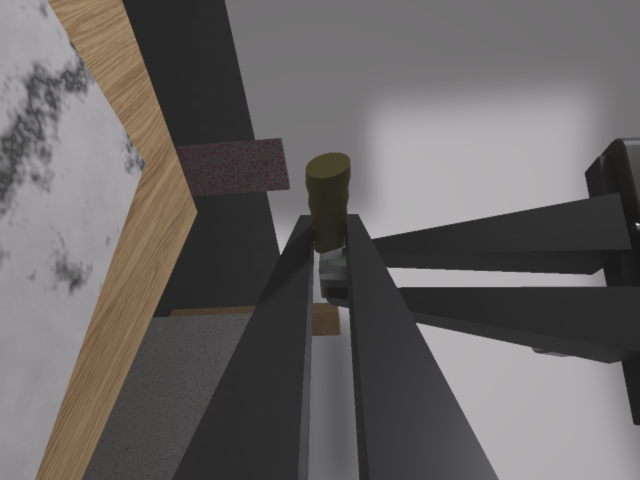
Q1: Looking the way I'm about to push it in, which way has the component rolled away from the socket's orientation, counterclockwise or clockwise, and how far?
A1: Counterclockwise, 20.5°.
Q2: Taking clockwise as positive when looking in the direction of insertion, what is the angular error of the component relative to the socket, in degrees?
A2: -20.5°
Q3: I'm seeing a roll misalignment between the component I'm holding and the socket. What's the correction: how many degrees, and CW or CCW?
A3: 20.5° CW
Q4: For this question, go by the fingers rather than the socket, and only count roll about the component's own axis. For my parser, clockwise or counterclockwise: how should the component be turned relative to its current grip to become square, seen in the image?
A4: clockwise
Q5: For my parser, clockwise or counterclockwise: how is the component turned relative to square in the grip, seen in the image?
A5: counterclockwise
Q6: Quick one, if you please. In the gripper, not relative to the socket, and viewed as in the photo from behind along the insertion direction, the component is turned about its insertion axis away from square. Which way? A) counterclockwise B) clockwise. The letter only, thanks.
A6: A
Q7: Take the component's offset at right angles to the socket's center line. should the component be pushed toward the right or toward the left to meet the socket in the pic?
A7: toward the right
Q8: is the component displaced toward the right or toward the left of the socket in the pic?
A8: toward the left
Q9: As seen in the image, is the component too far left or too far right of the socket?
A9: Too far left
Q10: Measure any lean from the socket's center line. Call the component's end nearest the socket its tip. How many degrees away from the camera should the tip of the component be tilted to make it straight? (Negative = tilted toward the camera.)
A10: -2.1°
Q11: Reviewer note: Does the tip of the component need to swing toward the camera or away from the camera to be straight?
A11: The tip needs to swing 2.1° toward the camera.
